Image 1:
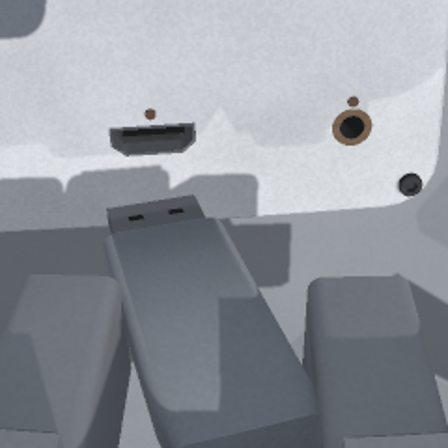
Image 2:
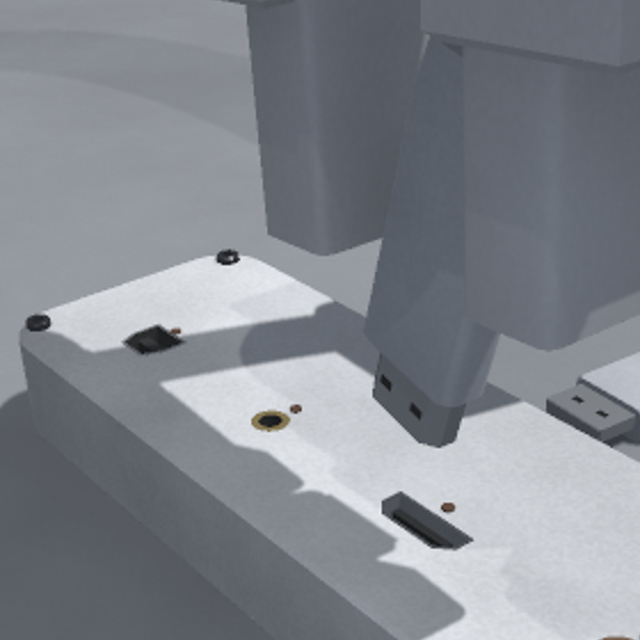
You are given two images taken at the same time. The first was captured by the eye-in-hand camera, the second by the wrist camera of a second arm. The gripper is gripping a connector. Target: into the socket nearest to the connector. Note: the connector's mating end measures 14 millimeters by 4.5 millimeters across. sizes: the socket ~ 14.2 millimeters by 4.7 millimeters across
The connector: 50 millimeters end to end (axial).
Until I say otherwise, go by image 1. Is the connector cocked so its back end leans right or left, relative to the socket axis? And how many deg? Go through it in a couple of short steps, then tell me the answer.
Leading end at (151, 212)
30 mm back along its center line: (200, 333)
If it were straight, that would be at (144, 343)
The difference has a component of 56.3 px right
At about 8.02 px/mm, that's 56.3 / 8.02 = 7.0 mm
Its back end leans asin(7.0 / 30) = 13° that way, so its leading end points left
=> right, 13°

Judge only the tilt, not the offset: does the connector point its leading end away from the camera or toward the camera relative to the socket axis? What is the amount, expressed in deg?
away, 3°

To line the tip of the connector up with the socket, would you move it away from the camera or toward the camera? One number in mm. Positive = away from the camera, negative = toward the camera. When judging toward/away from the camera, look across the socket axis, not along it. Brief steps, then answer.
Image 1: leading end at (151, 212), socket at (153, 140)
Image 2: leading end at (408, 415), socket at (421, 522)
Let g be the gap along the axis, d the offset away from image 1's camera, and s the offset to the right in image 1
s ≈ 0.6 mm
In image 1 it looks 11.5 mm out along the axis: 0.46 g + 0.89 d = 11.5
In image 2 it looks 14.0 mm out along the axis: 0.8 g - 0.34 d - 0.49 s = 14.0
Solving: g = 19.2 mm, d = 3.0 mm
=> -3.0

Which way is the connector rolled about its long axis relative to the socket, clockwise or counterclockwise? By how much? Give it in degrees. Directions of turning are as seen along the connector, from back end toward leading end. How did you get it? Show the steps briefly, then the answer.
Across its leading end, its midline runs from (107, 220) to (194, 205)
Matched to the socket, that would run from (107, 221) to (194, 204)
So it's rolled about 2° clockwise
=> clockwise, 2°

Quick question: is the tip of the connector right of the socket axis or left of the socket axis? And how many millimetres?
right, 0.6 mm
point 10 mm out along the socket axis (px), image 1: (151, 167)
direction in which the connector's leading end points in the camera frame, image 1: [-0.31, -0.44, 0.85]
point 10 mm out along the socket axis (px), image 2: (423, 464)
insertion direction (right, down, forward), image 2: [0.04, 0.82, 0.56]
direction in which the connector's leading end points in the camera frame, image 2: [-0.11, 0.70, 0.70]
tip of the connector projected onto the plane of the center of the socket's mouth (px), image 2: (405, 531)
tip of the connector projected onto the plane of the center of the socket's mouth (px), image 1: (155, 155)
